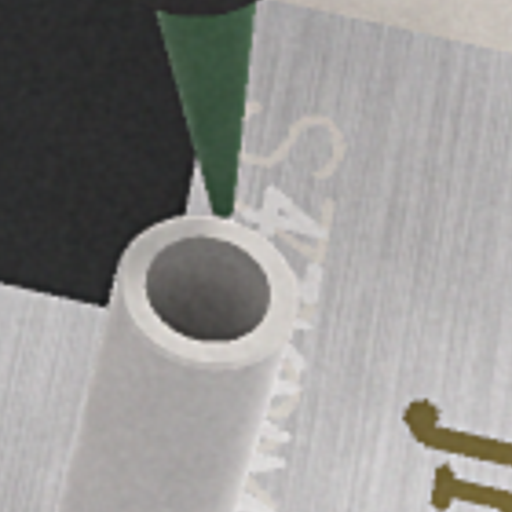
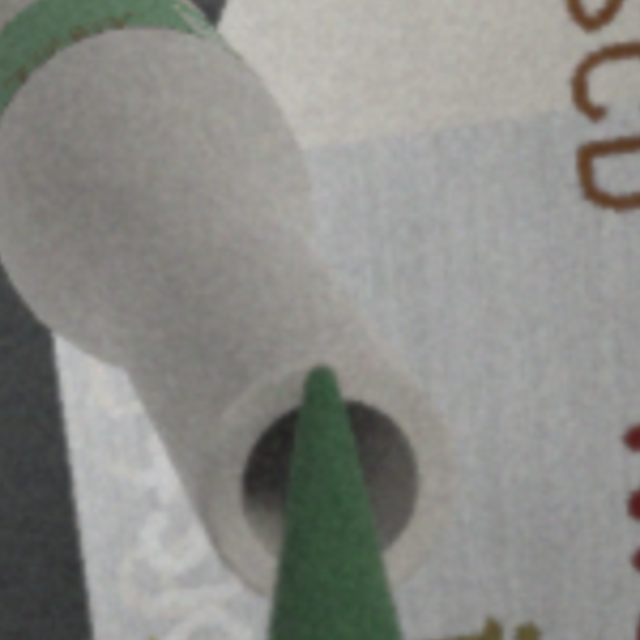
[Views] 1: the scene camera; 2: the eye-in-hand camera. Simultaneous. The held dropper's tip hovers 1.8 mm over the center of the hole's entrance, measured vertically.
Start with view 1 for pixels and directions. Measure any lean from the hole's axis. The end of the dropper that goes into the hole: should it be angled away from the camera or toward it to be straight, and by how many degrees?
Toward the camera, 10°
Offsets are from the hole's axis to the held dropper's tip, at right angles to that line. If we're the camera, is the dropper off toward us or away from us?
away from us
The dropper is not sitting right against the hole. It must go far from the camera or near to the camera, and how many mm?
Near to the camera, by 6.0 mm.
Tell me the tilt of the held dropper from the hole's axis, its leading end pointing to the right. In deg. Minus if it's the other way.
9
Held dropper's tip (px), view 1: (222, 208)
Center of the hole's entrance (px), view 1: (208, 289)
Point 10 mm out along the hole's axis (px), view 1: (229, 212)
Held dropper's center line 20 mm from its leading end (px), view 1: (212, 82)
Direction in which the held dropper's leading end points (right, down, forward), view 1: [0.16, 0.48, 0.86]
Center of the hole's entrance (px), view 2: (330, 487)
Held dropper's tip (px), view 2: (321, 380)
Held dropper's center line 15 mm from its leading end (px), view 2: (328, 520)
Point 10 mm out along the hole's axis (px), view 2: (366, 543)
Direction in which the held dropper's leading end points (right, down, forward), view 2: [0.02, -0.57, 0.82]
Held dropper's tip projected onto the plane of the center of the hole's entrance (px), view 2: (314, 371)
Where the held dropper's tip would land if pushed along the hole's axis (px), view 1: (219, 222)
